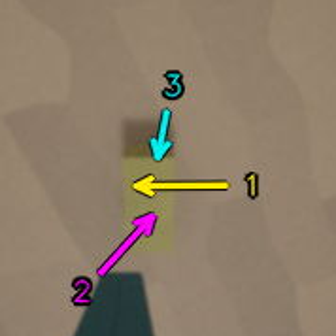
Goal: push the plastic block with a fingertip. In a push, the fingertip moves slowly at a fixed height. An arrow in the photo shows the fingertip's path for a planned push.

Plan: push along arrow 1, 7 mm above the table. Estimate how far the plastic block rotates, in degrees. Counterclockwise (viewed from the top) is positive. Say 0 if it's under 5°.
41
